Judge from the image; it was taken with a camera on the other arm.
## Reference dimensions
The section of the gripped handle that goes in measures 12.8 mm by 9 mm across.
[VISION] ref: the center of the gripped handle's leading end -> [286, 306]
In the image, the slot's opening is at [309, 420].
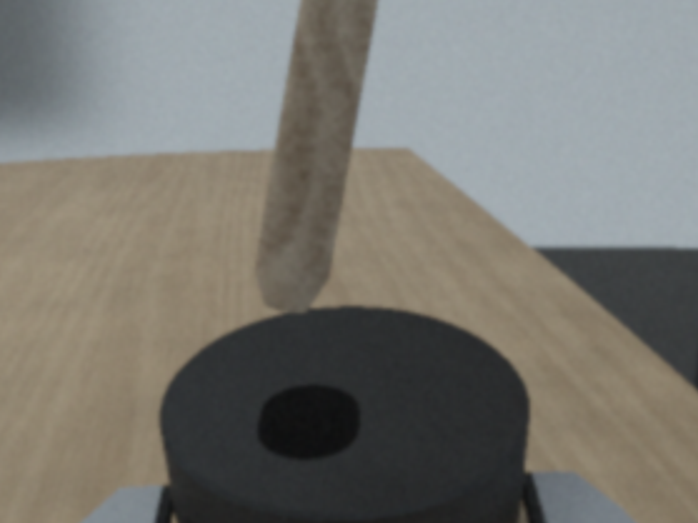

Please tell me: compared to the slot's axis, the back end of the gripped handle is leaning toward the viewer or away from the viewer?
away

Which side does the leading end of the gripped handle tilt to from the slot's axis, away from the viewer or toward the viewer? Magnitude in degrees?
toward, 18°

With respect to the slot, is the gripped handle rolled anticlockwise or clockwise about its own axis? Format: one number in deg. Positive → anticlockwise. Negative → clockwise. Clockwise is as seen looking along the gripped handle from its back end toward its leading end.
-4

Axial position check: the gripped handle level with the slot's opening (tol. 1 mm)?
no

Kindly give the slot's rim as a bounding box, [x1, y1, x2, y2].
[257, 384, 360, 459]

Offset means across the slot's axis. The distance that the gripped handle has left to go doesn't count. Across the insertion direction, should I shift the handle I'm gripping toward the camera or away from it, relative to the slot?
I should shift it away from the camera.

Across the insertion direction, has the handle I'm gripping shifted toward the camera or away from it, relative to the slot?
It has shifted toward the camera.

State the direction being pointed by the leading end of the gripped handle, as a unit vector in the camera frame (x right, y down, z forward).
[-0.17, 0.94, 0.28]

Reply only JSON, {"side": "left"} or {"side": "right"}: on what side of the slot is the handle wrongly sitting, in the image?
{"side": "left"}

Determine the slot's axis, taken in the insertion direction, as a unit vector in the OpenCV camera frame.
[0.02, 0.82, 0.58]
